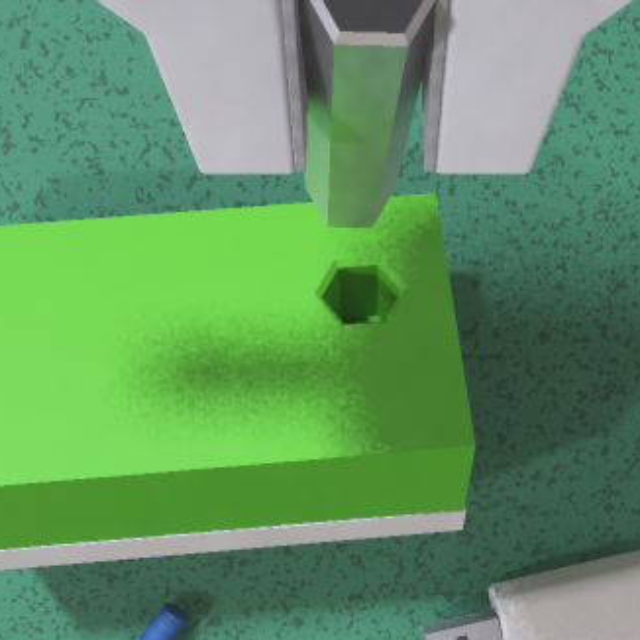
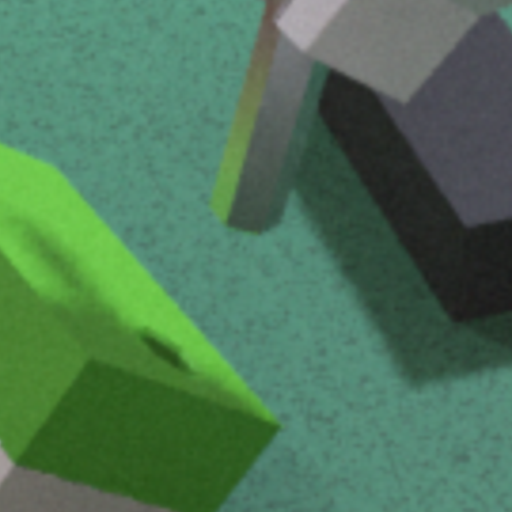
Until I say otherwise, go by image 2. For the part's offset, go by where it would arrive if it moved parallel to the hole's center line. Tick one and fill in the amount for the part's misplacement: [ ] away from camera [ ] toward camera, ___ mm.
Toward camera, 0.8 mm
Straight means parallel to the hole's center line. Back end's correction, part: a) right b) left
a
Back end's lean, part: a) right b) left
b
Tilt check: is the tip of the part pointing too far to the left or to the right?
right
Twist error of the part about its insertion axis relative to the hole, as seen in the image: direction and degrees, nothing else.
clockwise 5°
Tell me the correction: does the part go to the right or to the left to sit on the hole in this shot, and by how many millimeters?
To the right, 2.6 millimeters
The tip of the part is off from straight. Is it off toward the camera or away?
away
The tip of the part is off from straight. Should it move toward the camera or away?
toward
